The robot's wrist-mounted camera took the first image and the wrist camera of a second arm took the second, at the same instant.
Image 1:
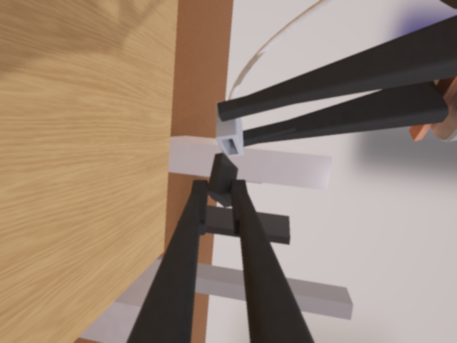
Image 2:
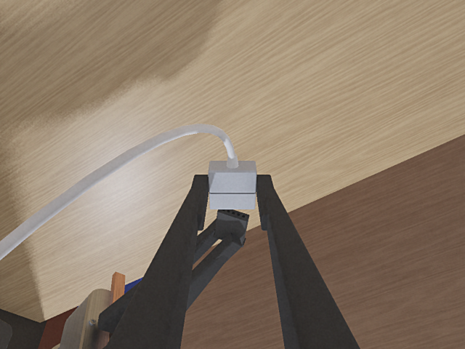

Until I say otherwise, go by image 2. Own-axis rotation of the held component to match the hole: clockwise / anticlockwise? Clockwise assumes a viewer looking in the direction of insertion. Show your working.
Across its leading end, its midline runs from (218, 208) to (248, 217)
Matched to the hole, that would run from (217, 211) to (249, 214)
So it's rolled about 19° anticlockwise
Final answer: clockwise
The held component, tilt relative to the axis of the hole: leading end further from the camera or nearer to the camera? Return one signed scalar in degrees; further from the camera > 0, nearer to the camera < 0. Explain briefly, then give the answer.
Leading end at (233, 212)
10 mm back along its center line: (231, 224)
If it were straight, that would be at (233, 226)
The difference has a component of 1.9 px further from the camera
At about 1.13 px/mm, that's 1.9 / 1.13 = 1.7 mm
Its tail end leans asin(1.7 / 10) = 10° that way, so its leading end points nearer to the camera
Final answer: -10
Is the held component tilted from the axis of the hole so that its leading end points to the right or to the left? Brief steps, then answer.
Leading end at (233, 212)
10 mm back along its center line: (231, 224)
If it were straight, that would be at (233, 226)
The difference has a component of 1.8 px to the left
At about 1.71 px/mm, that's 1.8 / 1.71 = 1.1 mm
Its tail end leans asin(1.1 / 10) = 6° that way, so its leading end points to the right
Final answer: right
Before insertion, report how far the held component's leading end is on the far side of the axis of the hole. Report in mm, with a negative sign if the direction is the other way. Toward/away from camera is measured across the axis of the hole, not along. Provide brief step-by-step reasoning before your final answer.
Image 2: leading end at (233, 212), hole at (232, 203)
Image 1: leading end at (227, 161), hole at (230, 147)
Let g be the gap along the axis, d the offset away from image 2's camera, and s the offset to the right in image 2
s ≈ 0.6 mm
In image 2 it looks 5.4 mm out along the axis: 0.8 g - 0.6 d = 5.4
In image 1 it looks -2.0 mm across the axis (right is positive): -0.98 d + 0.19 s = -2.0
Solving: g = 8.4 mm, d = 2.2 mm
Final answer: 2.2
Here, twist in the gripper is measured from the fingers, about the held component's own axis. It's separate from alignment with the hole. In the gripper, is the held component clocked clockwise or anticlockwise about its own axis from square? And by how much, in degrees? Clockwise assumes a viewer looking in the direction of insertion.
31 deg anticlockwise
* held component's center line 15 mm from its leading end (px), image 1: (222, 185)
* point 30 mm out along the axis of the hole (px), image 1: (231, 197)
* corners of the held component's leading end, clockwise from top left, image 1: (214, 153), (223, 151), (238, 168), (230, 169)
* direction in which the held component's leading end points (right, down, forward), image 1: [0.16, -0.87, 0.47]
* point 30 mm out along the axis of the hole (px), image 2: (232, 243)
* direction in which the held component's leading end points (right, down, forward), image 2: [0.11, -0.75, -0.65]
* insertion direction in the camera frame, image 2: [0.00, -0.85, -0.52]
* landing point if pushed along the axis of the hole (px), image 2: (233, 201)
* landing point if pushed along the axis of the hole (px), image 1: (226, 148)
